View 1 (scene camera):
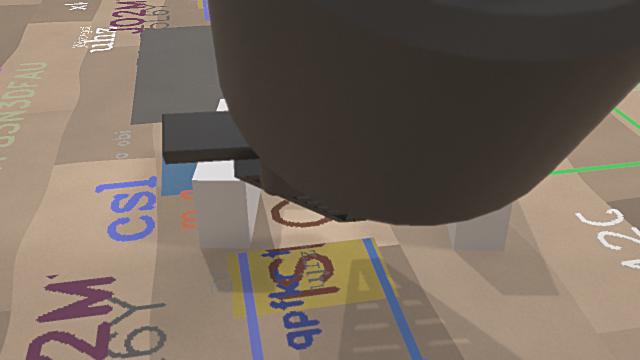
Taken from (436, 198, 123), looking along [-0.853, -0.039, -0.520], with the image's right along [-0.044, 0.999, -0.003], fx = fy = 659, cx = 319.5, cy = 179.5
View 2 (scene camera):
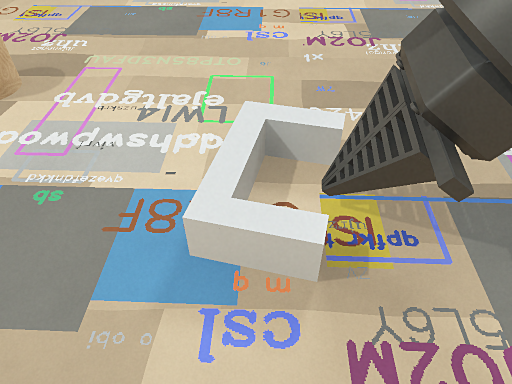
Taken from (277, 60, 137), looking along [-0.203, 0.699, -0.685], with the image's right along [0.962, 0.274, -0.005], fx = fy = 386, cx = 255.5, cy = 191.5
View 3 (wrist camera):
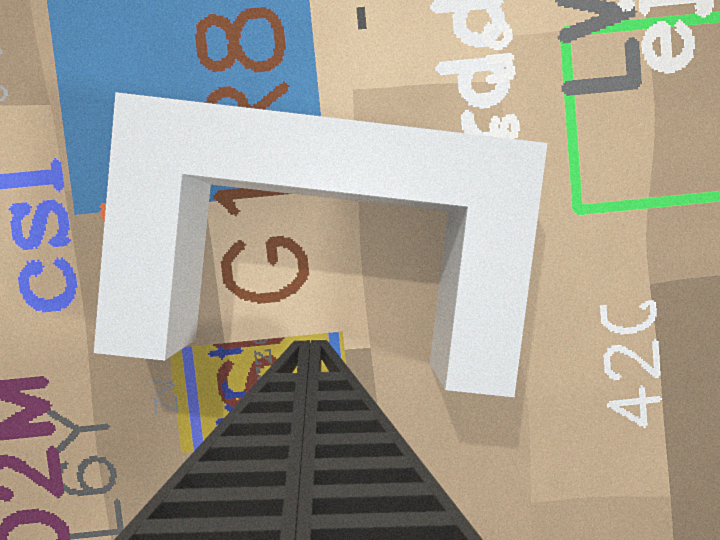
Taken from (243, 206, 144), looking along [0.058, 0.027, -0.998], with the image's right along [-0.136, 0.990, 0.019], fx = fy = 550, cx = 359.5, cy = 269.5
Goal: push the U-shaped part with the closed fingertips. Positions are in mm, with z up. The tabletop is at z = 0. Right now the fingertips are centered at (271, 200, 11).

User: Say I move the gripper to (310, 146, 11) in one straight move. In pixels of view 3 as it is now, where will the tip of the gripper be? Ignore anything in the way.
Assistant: (74, 473)

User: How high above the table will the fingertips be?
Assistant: 11 mm

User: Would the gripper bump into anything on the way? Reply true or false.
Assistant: false

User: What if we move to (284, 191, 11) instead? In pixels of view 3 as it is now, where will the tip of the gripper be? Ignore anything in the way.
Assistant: (268, 392)

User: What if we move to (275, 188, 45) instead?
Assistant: (230, 398)
